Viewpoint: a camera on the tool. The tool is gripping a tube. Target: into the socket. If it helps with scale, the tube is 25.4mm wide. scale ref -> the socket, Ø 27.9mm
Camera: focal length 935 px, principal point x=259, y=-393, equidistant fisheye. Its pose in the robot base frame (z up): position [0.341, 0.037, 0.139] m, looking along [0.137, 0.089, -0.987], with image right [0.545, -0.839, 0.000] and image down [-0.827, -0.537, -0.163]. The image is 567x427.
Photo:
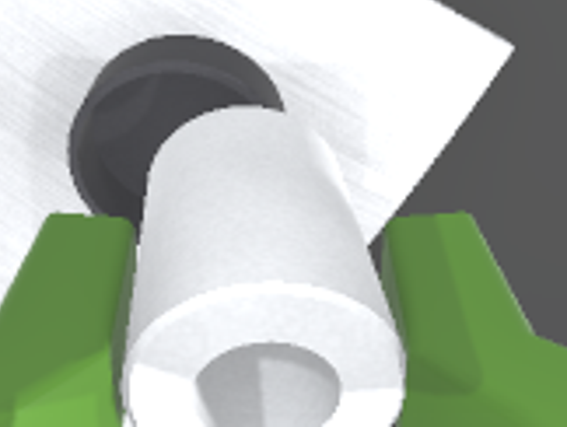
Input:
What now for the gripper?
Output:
Swing the tube's tail end 3 degrees left, pivoting on its tip. Move the tube 9.4 mm left. Then push it straight in.
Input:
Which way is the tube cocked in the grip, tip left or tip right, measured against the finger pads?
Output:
Left
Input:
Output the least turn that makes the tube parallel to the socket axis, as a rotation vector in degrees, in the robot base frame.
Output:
[-2, -2, 0]
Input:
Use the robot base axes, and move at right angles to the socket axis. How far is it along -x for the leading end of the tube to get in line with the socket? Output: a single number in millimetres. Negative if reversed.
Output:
+4.0
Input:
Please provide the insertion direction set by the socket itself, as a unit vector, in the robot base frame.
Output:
[0.00, 0.00, -1.00]
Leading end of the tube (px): x=244, y=191
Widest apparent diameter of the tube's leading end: 194 px
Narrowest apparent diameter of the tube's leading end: 162 px
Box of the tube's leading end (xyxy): [148, 106, 341, 269]
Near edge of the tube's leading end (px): x=255, y=106
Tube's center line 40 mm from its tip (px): x=262, y=363
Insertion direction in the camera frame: [0.00, 0.16, 0.99]
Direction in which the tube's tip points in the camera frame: [-0.06, 0.17, 0.98]
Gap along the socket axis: 6.3 mm
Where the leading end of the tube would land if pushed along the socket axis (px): x=245, y=172
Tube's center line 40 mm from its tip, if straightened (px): x=238, y=365
